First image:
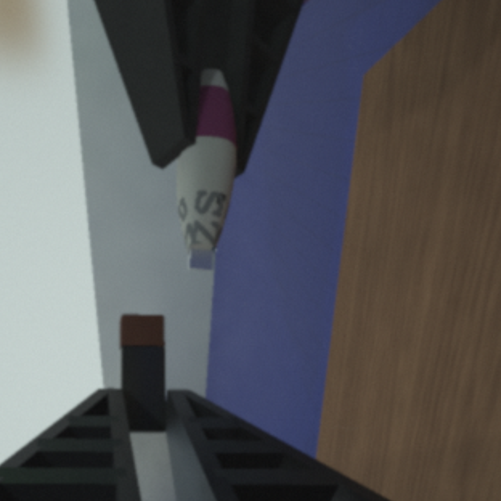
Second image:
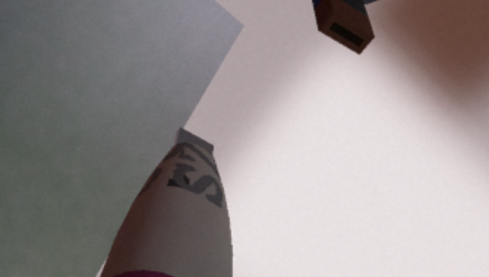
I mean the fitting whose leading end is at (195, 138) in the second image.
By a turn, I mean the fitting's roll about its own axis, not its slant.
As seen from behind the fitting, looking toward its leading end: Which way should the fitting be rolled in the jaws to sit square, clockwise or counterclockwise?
counterclockwise
